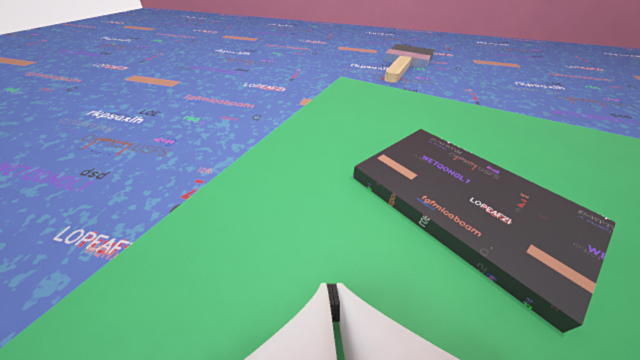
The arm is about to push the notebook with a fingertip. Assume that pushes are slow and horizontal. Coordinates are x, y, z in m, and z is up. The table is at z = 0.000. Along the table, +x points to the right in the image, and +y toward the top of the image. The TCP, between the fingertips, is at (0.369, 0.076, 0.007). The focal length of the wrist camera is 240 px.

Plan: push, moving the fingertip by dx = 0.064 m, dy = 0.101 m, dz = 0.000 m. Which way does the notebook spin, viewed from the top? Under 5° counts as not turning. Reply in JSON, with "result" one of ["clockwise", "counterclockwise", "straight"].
{"result": "clockwise"}

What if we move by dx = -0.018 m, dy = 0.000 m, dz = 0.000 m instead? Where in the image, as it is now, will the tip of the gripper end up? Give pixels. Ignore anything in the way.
(293, 290)

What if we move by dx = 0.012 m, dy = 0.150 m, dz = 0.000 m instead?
(338, 128)
